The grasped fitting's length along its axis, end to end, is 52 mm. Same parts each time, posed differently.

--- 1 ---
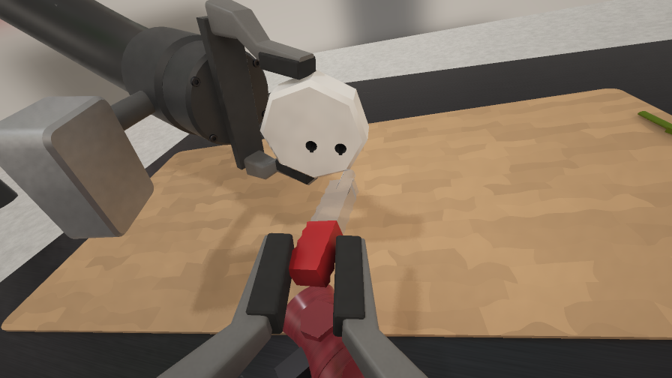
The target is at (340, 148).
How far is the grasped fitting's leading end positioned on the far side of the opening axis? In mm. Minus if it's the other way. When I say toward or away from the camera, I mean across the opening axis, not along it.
-2.3
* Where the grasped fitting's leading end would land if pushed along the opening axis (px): (354, 147)
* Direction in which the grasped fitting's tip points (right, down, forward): [0.28, -0.62, 0.74]

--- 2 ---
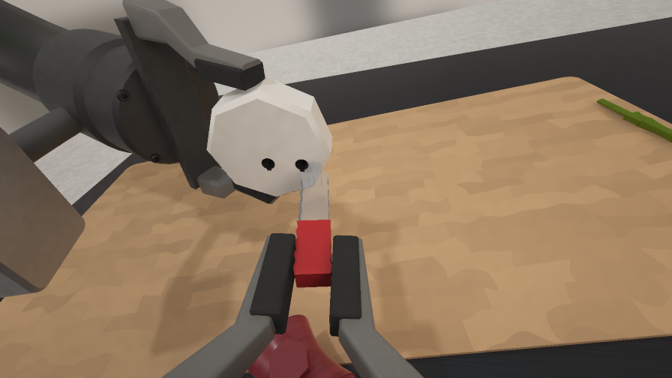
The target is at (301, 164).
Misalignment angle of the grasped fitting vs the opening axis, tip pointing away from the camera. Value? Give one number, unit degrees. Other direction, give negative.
-2
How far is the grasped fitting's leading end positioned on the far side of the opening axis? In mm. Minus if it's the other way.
-3.0
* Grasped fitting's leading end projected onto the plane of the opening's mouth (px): (316, 161)
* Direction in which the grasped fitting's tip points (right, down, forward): [-0.04, -0.70, 0.71]

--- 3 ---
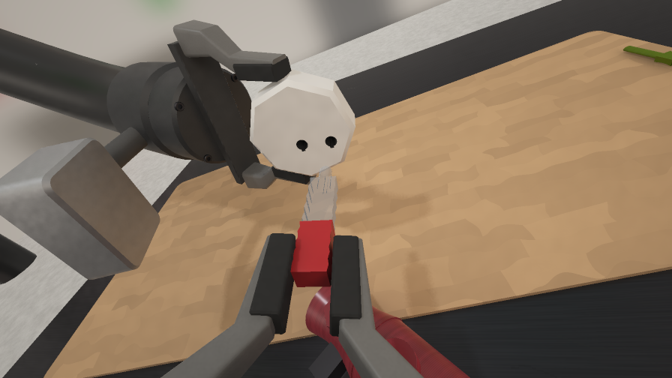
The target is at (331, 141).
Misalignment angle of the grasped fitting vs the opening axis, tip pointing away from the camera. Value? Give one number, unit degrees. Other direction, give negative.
0
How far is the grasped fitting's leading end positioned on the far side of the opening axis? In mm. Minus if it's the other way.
0.7
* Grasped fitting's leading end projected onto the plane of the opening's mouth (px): (328, 142)
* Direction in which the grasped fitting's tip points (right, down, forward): [0.06, -0.65, 0.76]

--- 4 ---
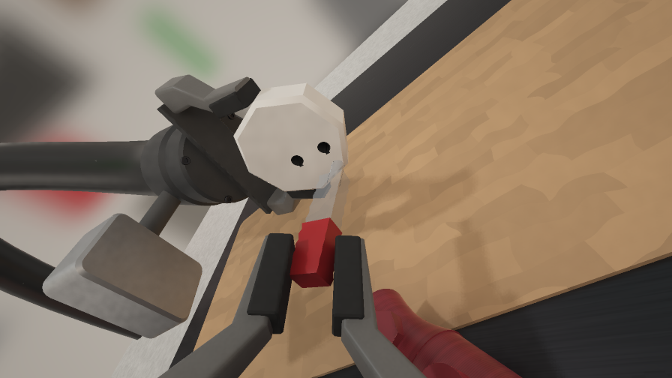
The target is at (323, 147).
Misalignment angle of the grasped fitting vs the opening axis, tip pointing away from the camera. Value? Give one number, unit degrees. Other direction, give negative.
-6
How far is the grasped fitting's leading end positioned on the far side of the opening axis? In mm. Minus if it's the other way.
0.5
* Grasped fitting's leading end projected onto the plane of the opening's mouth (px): (339, 149)
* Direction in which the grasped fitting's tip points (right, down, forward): [0.17, -0.71, 0.68]

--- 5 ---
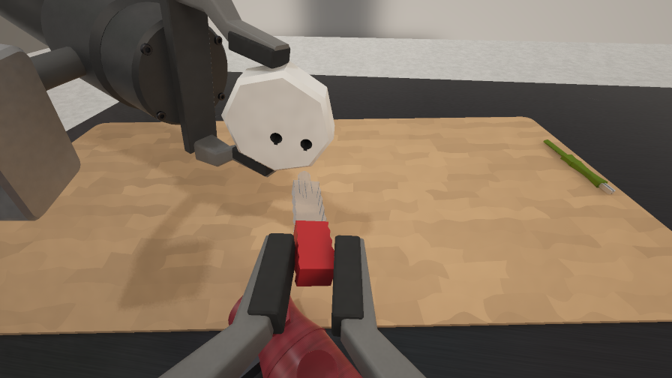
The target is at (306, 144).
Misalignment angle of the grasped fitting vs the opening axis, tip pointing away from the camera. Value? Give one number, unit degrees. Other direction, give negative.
6
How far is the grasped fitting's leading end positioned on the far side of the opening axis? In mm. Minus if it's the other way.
2.0
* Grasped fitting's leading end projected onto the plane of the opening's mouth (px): (309, 148)
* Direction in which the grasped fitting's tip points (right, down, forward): [-0.16, -0.60, 0.79]

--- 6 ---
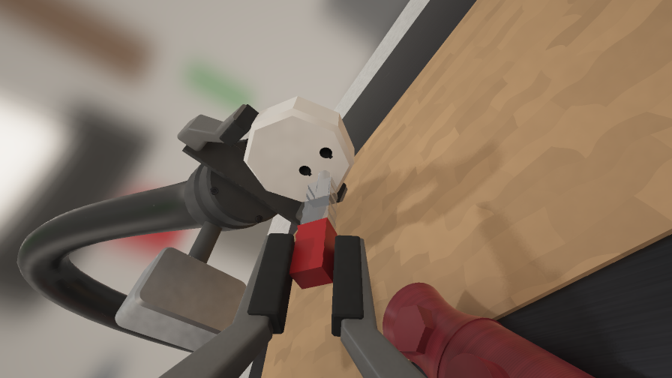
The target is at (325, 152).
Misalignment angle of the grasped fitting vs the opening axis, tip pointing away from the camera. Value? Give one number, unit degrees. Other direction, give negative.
2
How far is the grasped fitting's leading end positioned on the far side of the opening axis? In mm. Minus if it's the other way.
3.9
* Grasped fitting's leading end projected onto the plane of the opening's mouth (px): (326, 160)
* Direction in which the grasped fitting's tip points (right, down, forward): [0.04, -0.61, 0.79]

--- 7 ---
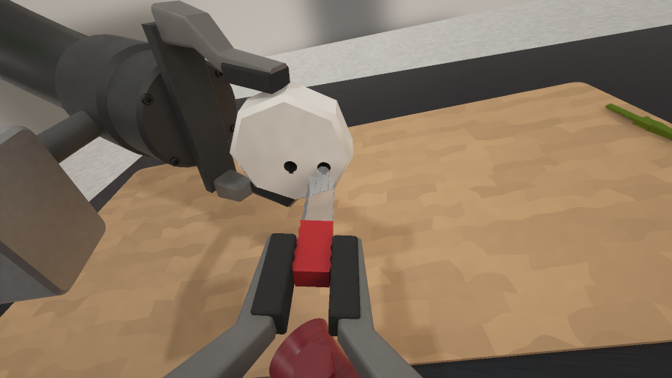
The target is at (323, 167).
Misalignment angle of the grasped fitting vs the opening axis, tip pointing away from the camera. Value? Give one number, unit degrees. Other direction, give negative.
0
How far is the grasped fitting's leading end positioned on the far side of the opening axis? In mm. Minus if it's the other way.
0.0
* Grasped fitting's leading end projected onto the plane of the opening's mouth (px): (323, 167)
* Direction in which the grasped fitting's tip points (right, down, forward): [0.03, -0.65, 0.76]

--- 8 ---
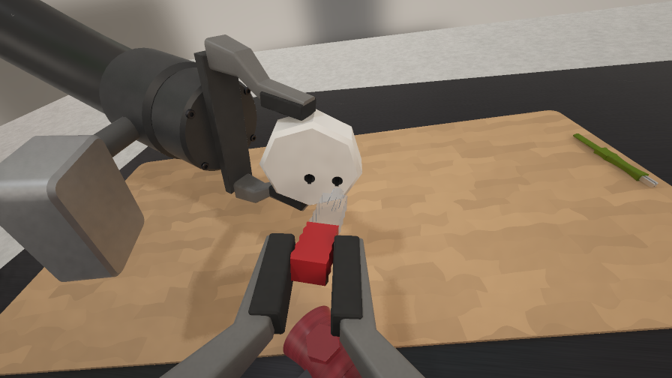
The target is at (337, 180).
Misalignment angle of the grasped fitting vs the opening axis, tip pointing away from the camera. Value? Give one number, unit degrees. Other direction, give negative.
15
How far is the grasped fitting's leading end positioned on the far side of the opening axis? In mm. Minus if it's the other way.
-9.7
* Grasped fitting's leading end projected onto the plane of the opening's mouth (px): (338, 166)
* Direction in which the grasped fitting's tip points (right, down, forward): [0.17, -0.42, 0.89]
